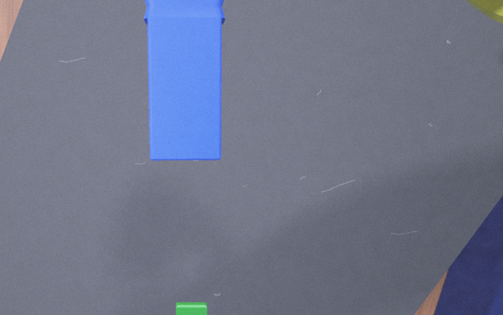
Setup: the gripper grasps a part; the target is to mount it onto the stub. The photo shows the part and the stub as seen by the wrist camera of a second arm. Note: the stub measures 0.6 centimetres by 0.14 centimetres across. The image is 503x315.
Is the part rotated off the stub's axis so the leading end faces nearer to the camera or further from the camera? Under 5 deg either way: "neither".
nearer
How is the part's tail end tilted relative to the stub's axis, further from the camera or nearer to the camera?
further
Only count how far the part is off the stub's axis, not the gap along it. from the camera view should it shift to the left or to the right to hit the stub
to the right
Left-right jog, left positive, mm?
-1.0 mm
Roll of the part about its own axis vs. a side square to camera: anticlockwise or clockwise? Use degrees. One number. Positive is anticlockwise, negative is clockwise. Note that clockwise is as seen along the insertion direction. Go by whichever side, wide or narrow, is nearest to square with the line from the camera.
0
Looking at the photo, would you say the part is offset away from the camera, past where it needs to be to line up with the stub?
Yes
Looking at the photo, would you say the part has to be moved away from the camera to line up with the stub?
No
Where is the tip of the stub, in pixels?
(191, 303)
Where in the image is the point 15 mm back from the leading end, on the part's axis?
(185, 67)
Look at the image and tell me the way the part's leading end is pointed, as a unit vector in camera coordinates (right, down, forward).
[0.01, 0.99, 0.16]
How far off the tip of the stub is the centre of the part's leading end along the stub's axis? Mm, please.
29.5 mm
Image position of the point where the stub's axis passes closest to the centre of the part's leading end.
(191, 159)
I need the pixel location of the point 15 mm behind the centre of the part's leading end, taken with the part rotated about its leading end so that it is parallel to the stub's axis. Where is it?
(185, 67)
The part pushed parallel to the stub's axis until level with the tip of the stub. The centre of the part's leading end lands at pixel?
(186, 301)
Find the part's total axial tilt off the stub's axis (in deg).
13 deg
